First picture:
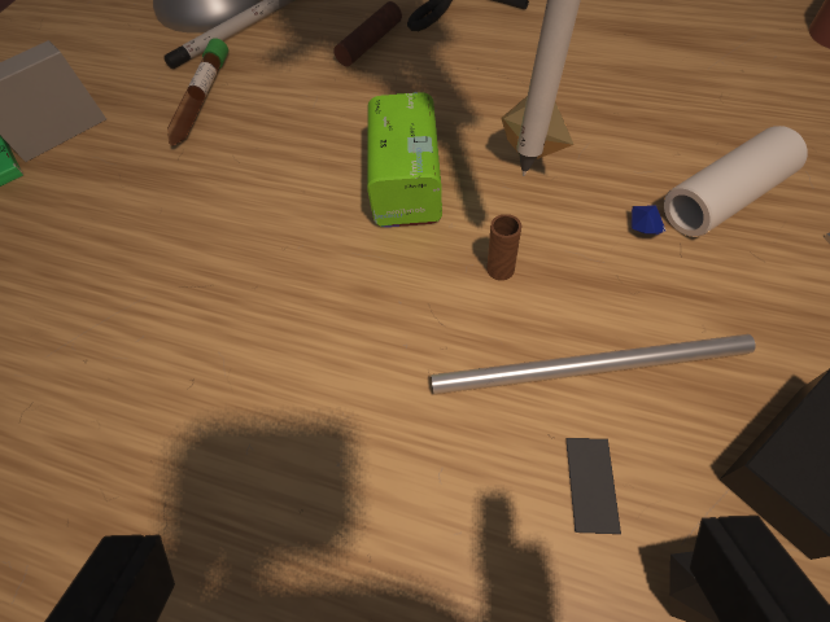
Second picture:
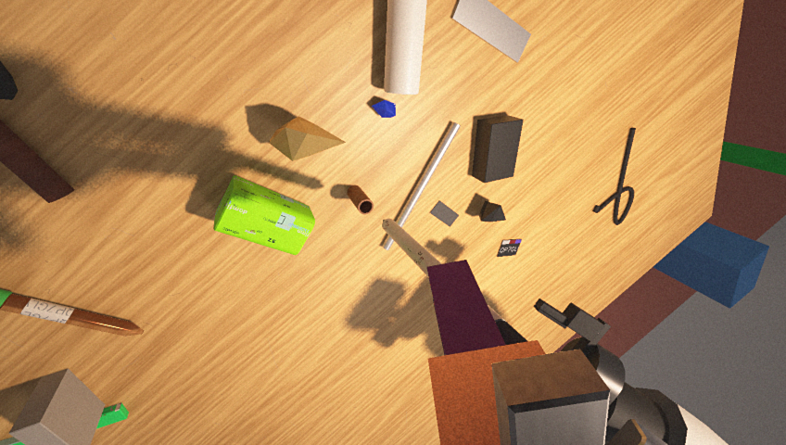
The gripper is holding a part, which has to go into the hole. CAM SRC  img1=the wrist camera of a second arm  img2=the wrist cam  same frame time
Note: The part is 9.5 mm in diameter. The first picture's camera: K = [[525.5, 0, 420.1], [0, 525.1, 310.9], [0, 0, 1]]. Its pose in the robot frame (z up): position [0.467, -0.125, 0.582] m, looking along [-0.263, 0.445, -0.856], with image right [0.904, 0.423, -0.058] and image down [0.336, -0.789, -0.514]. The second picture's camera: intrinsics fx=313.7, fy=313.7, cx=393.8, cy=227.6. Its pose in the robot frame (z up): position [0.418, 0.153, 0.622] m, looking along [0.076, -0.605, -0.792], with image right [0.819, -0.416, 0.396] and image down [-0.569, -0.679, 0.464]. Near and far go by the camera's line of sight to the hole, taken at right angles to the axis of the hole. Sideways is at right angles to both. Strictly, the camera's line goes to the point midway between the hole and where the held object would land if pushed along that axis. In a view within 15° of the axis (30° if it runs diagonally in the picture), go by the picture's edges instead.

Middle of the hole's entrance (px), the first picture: (506, 225)
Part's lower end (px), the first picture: (523, 175)
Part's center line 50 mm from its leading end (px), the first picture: (554, 39)
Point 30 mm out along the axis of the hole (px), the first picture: (512, 174)
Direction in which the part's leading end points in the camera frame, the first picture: [-0.04, 0.64, 0.77]
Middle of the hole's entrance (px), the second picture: (365, 207)
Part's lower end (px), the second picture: (383, 219)
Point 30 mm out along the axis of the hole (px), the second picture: (379, 223)
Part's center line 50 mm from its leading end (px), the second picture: (409, 245)
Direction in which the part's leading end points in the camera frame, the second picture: [-0.34, -0.32, 0.89]
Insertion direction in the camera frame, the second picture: [-0.40, -0.46, 0.79]
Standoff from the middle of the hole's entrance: 30.2 mm
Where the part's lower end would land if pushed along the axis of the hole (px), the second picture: (369, 203)
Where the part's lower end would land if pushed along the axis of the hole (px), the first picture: (515, 226)
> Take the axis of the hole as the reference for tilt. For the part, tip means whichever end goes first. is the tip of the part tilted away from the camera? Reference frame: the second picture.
yes
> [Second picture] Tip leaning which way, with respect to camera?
Away from the camera.
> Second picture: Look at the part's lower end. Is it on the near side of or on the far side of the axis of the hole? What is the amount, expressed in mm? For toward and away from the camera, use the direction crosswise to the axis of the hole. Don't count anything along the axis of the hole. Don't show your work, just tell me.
Near side, 0.6 mm
